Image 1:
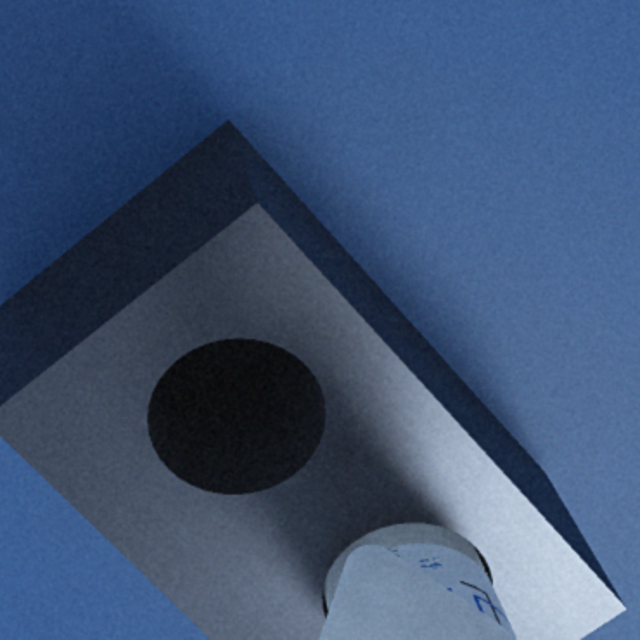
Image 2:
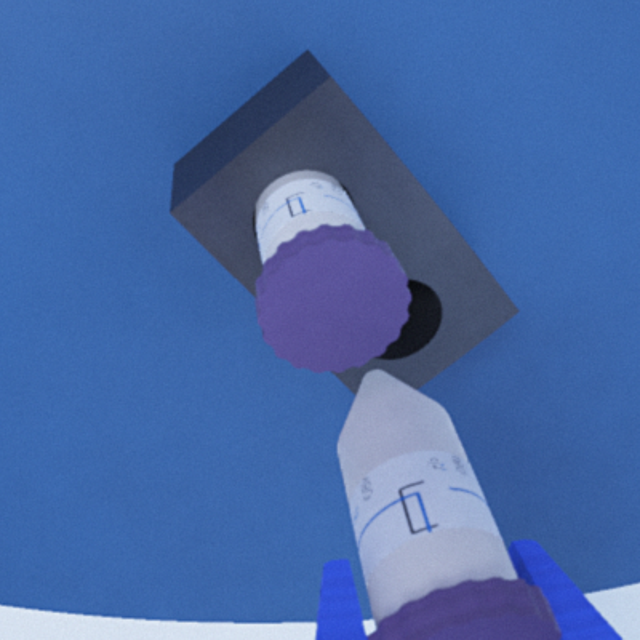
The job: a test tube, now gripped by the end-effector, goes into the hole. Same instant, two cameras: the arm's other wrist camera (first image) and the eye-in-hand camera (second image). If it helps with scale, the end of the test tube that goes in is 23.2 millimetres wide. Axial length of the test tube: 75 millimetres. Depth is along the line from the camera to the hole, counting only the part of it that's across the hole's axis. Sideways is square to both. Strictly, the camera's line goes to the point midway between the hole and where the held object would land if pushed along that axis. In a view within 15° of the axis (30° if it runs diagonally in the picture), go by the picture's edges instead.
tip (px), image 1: (369, 565)
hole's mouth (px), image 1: (236, 418)
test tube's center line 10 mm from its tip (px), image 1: (390, 622)
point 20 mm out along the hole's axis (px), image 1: (254, 503)
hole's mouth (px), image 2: (397, 320)
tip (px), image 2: (375, 380)
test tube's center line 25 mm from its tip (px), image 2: (399, 454)
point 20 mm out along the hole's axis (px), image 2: (417, 364)
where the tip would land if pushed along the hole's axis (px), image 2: (351, 314)
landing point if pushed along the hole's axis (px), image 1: (326, 433)
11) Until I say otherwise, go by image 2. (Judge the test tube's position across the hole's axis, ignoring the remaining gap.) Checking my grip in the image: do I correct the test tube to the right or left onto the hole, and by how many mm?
Right, 10 mm
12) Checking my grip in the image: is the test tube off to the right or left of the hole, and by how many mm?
Left, 10 mm
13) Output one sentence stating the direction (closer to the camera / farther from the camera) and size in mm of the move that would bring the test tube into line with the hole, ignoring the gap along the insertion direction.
Move it 7 mm farther from the camera.
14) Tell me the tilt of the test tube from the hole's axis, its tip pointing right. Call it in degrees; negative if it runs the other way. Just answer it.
1
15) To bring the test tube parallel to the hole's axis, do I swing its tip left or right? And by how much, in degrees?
1° left
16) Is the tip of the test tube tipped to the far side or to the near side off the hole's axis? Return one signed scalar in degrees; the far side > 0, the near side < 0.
0
